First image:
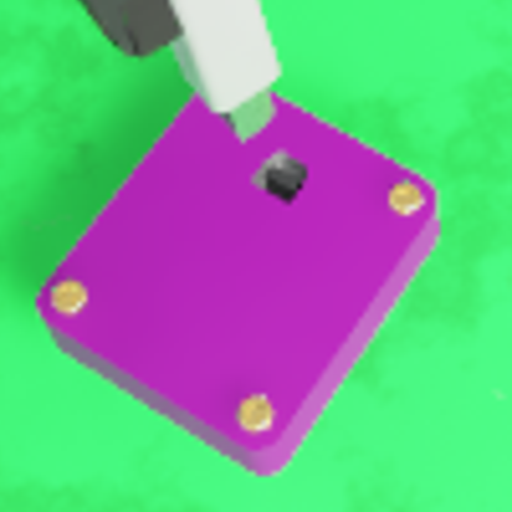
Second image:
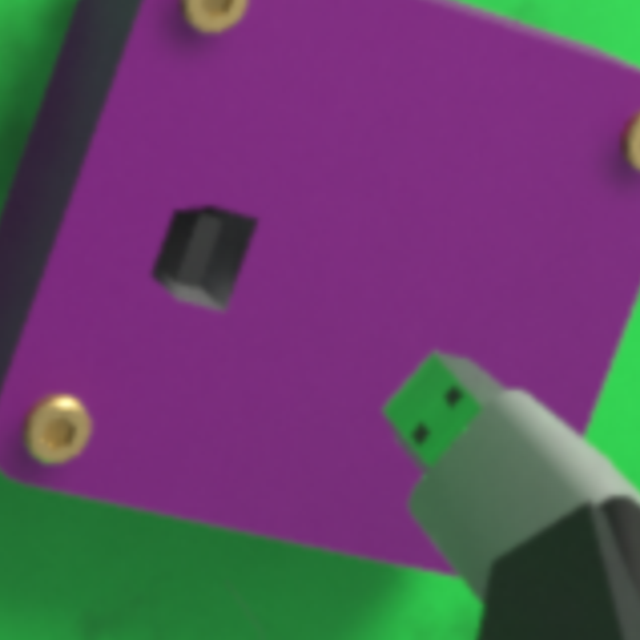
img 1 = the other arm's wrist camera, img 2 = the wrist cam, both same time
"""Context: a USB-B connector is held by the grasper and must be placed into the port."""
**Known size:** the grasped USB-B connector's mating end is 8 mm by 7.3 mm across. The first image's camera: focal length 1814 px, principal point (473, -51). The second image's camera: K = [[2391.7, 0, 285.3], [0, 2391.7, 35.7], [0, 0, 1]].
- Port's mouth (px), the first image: (282, 175)
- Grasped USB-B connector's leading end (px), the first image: (247, 113)
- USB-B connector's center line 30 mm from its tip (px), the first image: (209, 9)
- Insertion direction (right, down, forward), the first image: [0.00, 0.54, 0.84]
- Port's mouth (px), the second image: (202, 254)
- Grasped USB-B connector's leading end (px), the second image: (438, 404)
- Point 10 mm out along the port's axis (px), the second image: (244, 291)
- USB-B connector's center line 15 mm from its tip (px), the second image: (525, 504)
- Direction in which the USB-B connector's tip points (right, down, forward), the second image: [-0.34, -0.32, 0.89]
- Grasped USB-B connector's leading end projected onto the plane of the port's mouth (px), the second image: (265, 261)
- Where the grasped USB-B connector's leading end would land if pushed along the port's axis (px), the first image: (267, 204)
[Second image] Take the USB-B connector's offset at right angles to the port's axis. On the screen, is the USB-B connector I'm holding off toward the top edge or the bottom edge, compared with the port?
bottom
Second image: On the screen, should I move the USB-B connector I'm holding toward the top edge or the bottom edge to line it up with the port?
top
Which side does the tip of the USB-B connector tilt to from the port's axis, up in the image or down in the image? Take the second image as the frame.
Up
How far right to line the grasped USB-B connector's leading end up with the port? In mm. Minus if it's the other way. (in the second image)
-6
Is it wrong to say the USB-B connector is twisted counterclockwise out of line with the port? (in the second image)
Yes
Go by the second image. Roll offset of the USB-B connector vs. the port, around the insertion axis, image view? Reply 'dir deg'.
cw 20
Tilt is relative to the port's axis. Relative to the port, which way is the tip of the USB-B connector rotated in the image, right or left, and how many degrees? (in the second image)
Right, 2 degrees
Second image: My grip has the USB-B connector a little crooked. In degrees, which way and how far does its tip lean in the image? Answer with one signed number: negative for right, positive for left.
-2°
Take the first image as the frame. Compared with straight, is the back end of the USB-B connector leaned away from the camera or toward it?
Away from the camera
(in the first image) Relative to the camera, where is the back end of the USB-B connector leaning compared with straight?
Away from the camera
